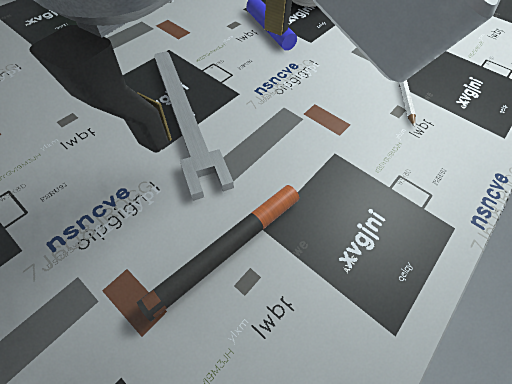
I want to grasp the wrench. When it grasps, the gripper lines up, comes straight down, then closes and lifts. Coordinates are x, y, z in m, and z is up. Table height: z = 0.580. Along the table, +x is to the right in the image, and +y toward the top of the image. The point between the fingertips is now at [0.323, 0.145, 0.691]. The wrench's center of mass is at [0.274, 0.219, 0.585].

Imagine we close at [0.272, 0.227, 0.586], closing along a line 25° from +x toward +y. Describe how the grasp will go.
It's held firmly, and lifts cleanly.
